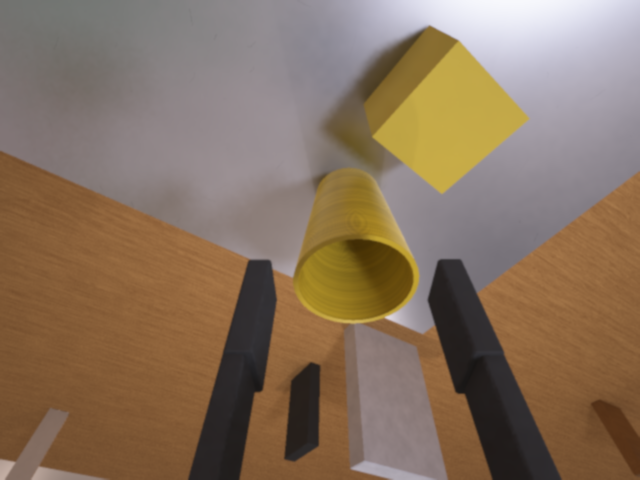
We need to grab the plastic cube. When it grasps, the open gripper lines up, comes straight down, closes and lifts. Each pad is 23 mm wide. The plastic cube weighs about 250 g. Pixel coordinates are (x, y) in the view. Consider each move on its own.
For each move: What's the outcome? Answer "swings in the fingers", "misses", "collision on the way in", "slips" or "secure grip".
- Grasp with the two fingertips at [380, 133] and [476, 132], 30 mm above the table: collision on the way in
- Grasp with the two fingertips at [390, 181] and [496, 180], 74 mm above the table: misses
